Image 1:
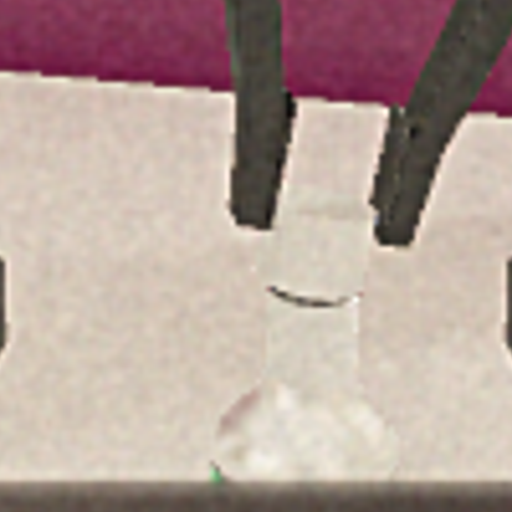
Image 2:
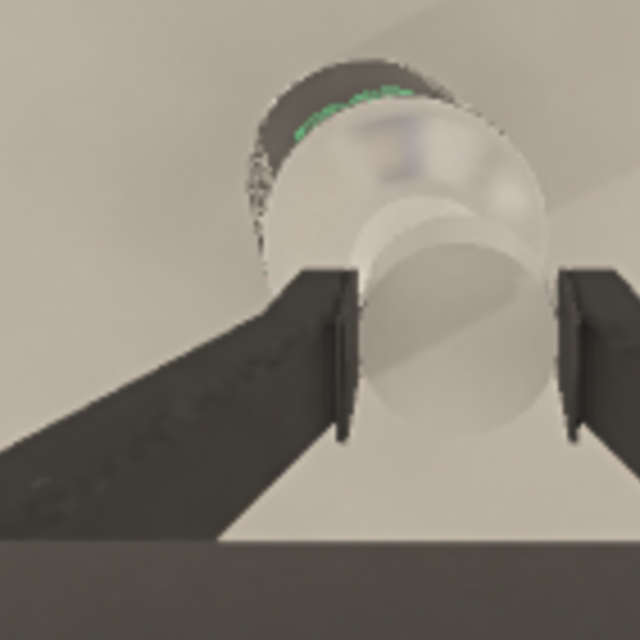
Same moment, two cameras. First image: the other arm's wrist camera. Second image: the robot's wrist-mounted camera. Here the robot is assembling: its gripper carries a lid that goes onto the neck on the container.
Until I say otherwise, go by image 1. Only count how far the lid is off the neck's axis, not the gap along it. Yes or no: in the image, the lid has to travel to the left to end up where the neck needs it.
No
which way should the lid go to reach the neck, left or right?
right
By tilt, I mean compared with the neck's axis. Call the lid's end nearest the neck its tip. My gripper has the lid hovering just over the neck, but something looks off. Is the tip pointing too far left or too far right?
Too far left.
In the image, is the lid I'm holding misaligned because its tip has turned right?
No
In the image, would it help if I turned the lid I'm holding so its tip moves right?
Yes
